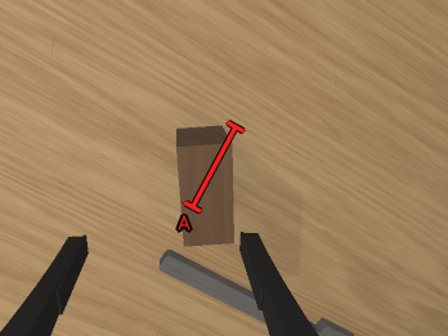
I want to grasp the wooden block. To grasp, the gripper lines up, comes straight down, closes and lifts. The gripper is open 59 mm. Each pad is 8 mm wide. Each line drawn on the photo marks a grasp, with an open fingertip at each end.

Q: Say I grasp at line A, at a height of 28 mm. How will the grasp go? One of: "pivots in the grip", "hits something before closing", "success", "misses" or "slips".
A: hits something before closing
